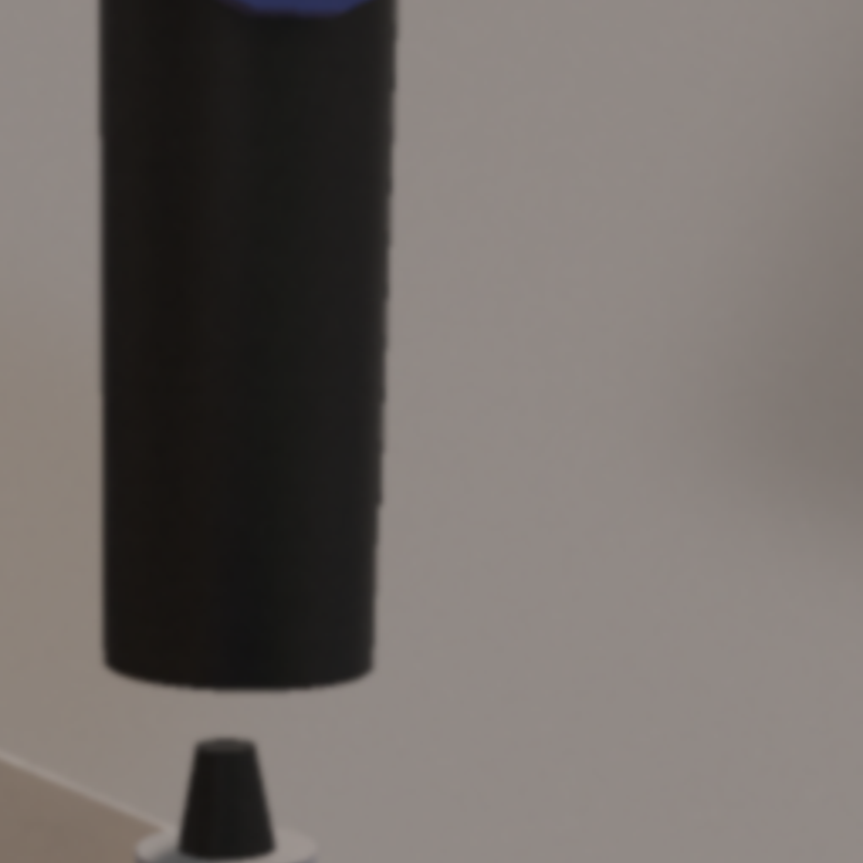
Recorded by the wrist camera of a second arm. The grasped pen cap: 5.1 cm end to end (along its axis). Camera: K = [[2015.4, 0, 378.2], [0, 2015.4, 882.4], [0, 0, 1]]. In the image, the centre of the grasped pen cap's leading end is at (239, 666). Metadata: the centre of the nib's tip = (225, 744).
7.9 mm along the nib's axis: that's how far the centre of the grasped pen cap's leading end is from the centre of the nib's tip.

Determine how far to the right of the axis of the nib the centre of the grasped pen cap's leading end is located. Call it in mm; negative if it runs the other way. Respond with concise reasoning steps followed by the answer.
Leading end at (239, 666), nib at (225, 744)
Gap along the axis ≈ 7.9 mm
Pushed straight on, it lands at (239, 776)
Its miss has a component of 13.9 px to the right
Scale that way ≈ 13.61 px/mm
Offset = 13.9 / 13.61 = 1.0 mm
So: 1.0
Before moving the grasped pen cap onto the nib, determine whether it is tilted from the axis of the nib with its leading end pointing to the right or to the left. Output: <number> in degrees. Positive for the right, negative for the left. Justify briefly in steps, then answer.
Leading end at (239, 666)
30 mm back along its center line: (244, 216)
If it were straight, that would be at (235, 216)
The difference has a component of 9.4 px to the right
At about 15.22 px/mm, that's 9.4 / 15.22 = 0.6 mm
Its back end leans asin(0.6 / 30) = 1° that way, so its leading end points to the left
So: -1
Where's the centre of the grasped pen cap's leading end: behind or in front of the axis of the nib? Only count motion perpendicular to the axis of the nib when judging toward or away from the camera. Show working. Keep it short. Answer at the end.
Leading end at (239, 666), nib at (225, 744)
Gap along the axis ≈ 7.9 mm
Pushed straight on, it lands at (239, 776)
Its miss has a component of 31.6 px toward the viewer
Scale that way ≈ 3.15 px/mm
Offset = 31.6 / 3.15 = 10.0 mm
So: In front
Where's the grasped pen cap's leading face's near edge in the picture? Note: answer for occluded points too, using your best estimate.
(239, 693)
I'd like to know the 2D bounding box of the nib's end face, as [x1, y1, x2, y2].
[195, 738, 255, 751]
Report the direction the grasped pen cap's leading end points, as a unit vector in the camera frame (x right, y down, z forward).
[-0.03, 0.96, 0.29]
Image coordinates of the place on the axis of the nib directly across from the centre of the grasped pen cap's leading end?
(224, 641)
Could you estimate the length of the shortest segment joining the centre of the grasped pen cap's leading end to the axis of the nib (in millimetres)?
10.1 mm
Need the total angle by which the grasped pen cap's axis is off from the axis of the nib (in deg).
1 degree
